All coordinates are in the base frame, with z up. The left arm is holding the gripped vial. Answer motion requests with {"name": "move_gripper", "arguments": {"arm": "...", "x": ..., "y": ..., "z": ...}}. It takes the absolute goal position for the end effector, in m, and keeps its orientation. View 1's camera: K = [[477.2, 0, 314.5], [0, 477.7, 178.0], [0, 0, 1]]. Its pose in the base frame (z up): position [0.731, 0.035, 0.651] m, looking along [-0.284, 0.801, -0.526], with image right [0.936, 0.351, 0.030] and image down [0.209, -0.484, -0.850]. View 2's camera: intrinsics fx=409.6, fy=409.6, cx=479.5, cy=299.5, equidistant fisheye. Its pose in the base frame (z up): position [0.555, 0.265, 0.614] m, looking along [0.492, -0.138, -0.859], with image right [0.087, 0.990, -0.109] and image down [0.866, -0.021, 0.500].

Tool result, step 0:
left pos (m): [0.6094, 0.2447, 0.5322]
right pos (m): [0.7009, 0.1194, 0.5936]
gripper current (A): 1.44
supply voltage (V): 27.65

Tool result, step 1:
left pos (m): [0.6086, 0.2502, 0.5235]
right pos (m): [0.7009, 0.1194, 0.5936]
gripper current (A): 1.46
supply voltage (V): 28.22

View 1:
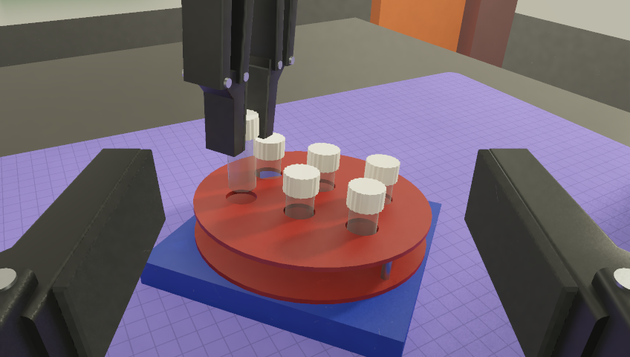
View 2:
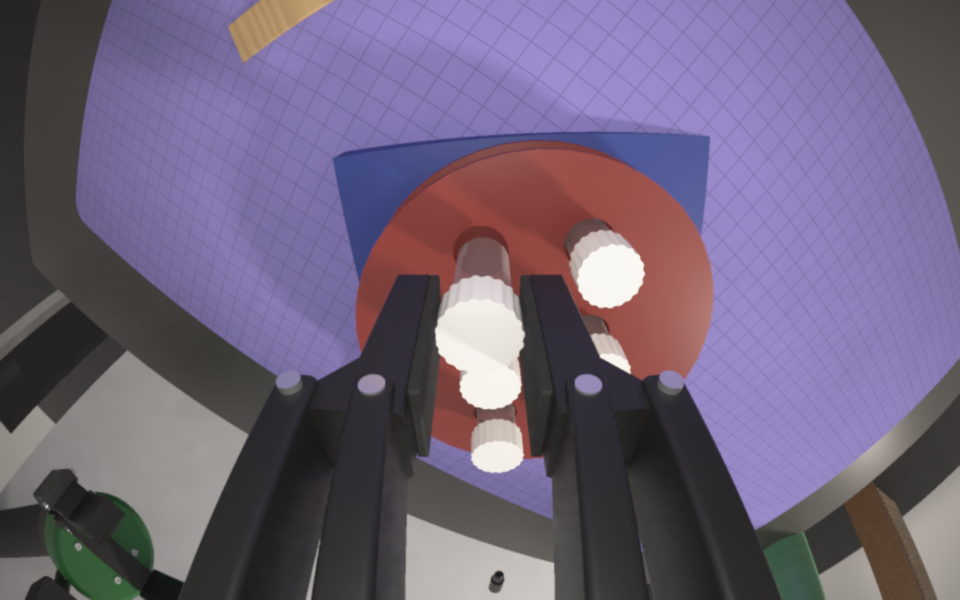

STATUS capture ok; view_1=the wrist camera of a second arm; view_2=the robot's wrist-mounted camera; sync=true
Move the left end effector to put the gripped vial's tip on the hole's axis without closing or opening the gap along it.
{"name": "move_gripper", "arguments": {"arm": "left", "x": 0.6084, "y": 0.2494, "z": 0.5236}}
